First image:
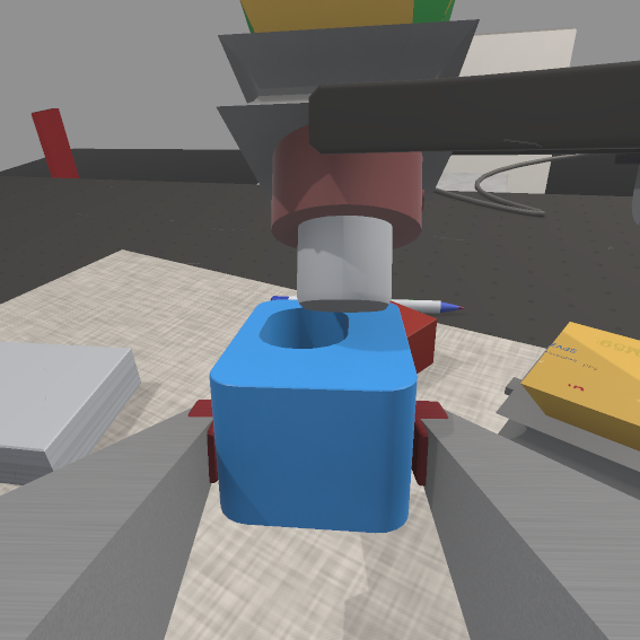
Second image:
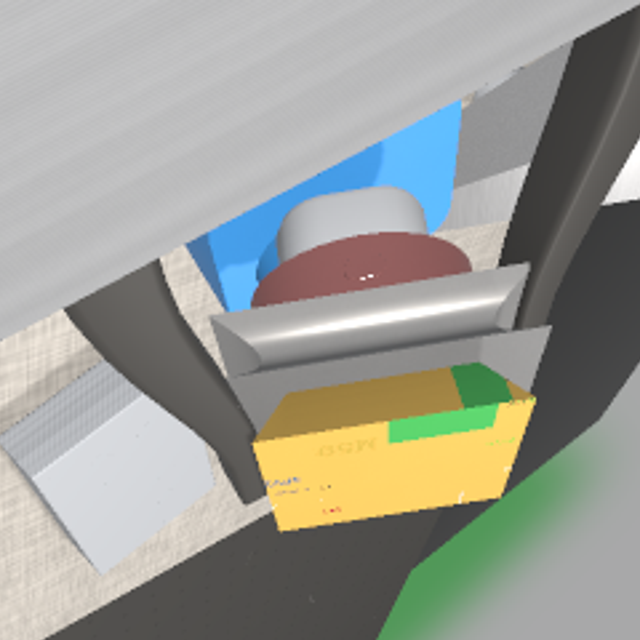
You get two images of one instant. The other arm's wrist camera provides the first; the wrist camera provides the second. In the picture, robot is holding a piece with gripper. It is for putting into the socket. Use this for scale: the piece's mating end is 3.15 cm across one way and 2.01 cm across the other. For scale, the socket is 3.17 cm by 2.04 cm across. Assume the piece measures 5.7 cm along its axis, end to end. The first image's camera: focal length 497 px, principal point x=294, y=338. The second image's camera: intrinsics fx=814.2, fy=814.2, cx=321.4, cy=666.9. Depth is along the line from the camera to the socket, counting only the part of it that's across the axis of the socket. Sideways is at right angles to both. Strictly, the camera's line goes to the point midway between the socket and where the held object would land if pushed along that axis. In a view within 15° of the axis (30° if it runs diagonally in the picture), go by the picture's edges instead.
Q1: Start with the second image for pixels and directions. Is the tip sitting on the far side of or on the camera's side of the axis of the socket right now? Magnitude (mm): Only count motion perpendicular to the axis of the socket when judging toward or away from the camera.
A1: camera's side, 7 mm

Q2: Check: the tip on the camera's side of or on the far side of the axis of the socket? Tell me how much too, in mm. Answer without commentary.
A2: camera's side, 7 mm

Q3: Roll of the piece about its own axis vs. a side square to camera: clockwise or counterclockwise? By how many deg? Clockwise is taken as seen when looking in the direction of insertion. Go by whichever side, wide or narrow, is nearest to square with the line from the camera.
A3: clockwise, 5°

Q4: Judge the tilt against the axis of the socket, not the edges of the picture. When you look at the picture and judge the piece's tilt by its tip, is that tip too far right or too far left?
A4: The tip is too far right.

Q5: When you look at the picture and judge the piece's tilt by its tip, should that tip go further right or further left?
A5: The tip should go further left.

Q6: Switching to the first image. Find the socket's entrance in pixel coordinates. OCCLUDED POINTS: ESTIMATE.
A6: x=305, y=325

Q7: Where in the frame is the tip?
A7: x=344, y=306

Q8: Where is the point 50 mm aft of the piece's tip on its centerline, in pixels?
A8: x=347, y=87

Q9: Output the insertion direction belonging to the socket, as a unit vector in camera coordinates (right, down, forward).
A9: [0.02, 0.94, 0.33]

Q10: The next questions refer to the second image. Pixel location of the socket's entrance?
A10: x=319, y=246

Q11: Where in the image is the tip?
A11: x=349, y=226

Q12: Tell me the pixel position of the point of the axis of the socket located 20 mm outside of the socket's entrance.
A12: x=364, y=314

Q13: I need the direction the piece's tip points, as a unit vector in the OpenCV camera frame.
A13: [-0.14, -0.97, 0.22]

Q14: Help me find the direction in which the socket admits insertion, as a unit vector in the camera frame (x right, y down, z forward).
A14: [-0.49, -0.85, 0.22]

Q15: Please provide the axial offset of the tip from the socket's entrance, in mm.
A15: 6 mm

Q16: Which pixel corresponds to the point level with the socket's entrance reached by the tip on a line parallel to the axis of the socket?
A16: x=335, y=205

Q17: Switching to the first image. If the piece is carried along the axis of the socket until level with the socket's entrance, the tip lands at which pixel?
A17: x=343, y=332

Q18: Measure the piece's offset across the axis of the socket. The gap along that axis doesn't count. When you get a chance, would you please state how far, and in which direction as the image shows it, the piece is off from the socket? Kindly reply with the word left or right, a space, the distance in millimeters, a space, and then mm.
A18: right 9 mm

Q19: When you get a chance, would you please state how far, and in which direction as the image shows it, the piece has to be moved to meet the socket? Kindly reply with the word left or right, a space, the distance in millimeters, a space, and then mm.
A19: left 9 mm

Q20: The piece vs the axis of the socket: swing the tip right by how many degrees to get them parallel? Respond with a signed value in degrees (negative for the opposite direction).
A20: 1
